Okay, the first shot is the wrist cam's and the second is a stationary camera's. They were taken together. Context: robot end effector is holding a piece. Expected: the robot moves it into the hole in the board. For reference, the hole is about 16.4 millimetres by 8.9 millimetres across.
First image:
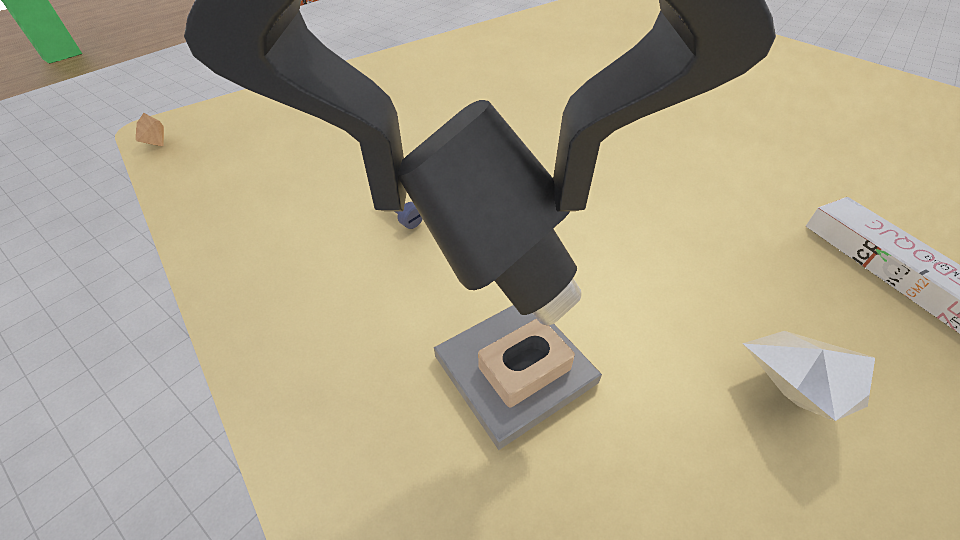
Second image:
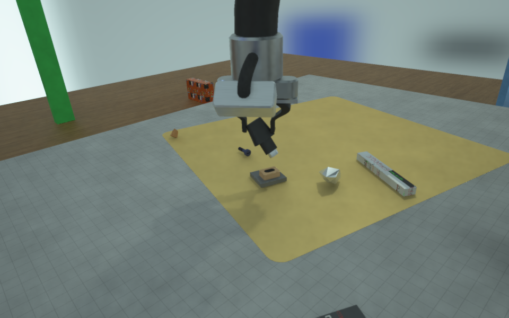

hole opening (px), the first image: (526, 352)
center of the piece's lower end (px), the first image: (560, 306)
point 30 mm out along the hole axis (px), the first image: (533, 290)
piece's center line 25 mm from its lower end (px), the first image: (515, 242)
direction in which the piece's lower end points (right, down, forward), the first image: [0.53, 0.66, 0.53]
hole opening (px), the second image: (269, 170)
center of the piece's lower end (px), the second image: (274, 155)
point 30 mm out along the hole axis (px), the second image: (268, 151)
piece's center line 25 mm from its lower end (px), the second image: (265, 140)
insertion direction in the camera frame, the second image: [0.04, 0.90, 0.44]
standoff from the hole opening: 25.0 mm
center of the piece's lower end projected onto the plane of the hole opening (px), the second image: (274, 171)
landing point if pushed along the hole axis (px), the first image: (551, 356)

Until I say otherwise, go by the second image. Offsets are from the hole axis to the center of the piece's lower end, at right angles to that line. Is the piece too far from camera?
No

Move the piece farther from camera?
Yes

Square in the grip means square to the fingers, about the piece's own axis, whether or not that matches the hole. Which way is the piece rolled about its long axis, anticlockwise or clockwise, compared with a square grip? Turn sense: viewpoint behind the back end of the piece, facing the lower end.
anticlockwise

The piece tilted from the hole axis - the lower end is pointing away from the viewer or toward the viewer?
toward

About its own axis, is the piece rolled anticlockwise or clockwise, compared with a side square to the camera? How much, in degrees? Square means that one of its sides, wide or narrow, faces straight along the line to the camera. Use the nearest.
Hard to tell from this view: probably between 0 degrees and 46 degrees anticlockwise. I'd look again from closer, or from another side.

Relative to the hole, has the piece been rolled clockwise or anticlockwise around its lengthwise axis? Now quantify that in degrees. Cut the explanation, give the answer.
clockwise, 3 degrees

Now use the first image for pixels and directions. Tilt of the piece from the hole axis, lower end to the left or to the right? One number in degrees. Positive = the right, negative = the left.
32

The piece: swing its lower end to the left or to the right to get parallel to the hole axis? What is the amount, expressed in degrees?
left, 32 degrees

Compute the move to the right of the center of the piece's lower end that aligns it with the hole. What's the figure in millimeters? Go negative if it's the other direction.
-7.8
